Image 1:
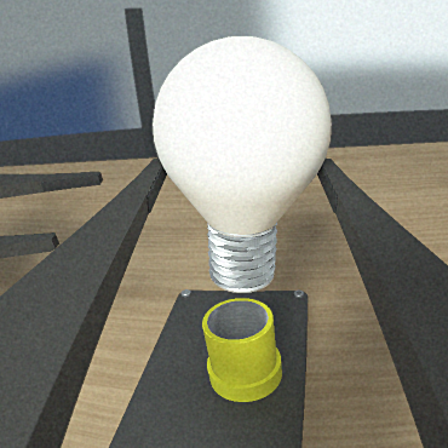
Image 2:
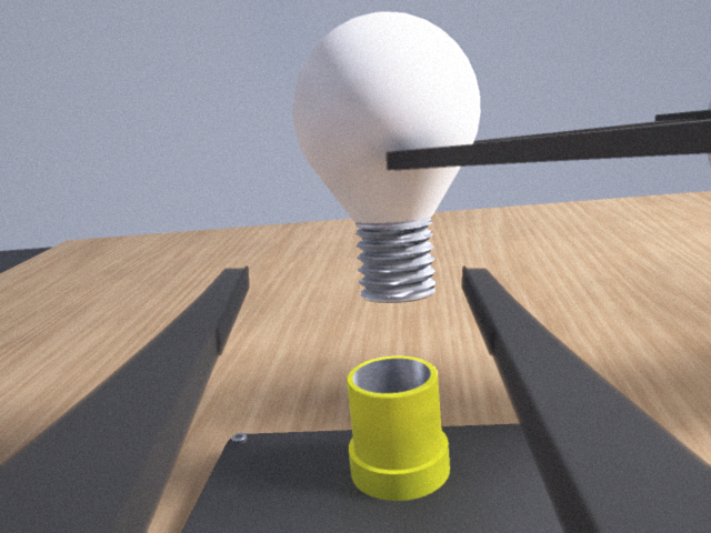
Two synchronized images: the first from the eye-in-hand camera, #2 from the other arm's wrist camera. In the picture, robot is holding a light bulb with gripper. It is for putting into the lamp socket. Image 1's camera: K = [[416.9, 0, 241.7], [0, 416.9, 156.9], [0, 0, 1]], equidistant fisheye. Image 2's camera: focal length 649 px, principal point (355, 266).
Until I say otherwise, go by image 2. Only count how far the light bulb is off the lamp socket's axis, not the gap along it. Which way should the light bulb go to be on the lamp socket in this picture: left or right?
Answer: left
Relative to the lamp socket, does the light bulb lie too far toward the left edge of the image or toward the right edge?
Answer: It lies too far toward the right edge.
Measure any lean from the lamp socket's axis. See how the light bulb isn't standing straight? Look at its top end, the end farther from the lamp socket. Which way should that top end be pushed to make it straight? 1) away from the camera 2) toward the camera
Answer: 2
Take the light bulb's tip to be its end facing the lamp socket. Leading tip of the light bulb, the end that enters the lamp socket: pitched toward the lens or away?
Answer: Toward the lens
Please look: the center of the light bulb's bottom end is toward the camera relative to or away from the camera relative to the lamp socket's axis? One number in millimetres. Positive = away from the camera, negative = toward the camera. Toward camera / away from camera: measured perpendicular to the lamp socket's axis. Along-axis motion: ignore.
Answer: 5
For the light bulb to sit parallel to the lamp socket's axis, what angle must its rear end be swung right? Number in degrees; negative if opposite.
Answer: -1
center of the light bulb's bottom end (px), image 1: (242, 274)
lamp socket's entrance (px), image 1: (237, 319)
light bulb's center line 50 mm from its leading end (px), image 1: (242, 154)
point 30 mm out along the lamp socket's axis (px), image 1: (229, 262)
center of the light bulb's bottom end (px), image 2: (397, 294)
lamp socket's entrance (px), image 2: (391, 374)
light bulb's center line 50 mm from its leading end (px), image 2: (387, 143)
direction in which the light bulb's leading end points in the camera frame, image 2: [0.08, 0.98, 0.18]
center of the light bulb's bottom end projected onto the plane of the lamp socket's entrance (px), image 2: (404, 367)
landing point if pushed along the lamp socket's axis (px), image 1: (248, 325)
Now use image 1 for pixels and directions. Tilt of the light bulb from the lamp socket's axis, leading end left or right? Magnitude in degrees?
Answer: left, 6°
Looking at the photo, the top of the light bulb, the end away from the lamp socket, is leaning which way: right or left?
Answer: right
